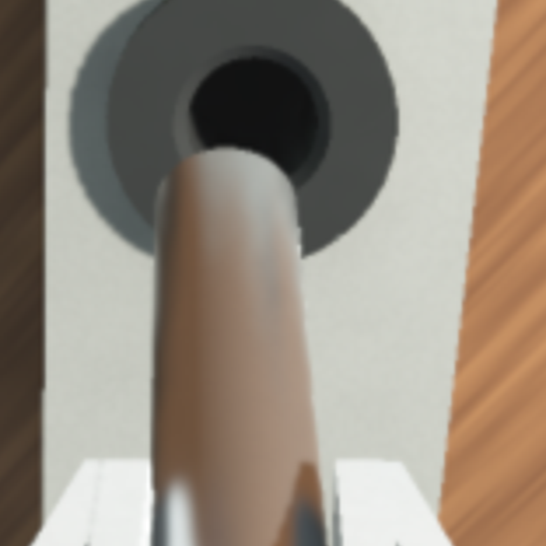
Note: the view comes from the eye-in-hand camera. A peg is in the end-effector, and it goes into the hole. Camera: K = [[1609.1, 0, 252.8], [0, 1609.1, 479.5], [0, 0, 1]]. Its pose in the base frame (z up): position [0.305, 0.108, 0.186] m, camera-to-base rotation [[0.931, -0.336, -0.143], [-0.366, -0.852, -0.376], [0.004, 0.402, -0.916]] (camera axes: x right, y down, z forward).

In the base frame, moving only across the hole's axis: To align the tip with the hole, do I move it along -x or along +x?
+x

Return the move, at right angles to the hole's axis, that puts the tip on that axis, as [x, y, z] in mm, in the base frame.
[3.6, 2.7, 0.0]

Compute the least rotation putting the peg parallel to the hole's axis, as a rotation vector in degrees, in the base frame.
[-20, 6, 0]

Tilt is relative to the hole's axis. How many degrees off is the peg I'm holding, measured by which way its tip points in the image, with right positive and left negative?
-2°

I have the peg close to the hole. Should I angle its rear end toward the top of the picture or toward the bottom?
Top

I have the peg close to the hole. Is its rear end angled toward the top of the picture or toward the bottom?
Bottom

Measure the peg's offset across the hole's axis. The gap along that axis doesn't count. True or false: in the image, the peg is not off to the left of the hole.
False

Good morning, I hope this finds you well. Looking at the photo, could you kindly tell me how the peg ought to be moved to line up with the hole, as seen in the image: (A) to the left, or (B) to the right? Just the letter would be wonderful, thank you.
B

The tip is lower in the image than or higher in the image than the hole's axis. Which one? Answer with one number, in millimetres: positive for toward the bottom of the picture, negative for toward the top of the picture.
3.8

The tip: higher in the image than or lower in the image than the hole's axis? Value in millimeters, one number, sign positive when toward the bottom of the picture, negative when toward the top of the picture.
3.8

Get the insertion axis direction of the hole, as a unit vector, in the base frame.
[0.00, 0.00, -1.00]
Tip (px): x=225, y=209
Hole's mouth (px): x=252, y=126
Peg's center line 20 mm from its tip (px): x=231, y=362
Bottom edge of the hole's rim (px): x=252, y=191
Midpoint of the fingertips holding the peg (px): x=242, y=520
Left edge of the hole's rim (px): x=186, y=126
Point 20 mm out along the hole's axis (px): x=253, y=175
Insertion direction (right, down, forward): [0.00, -0.40, 0.92]
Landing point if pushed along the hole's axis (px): x=227, y=167
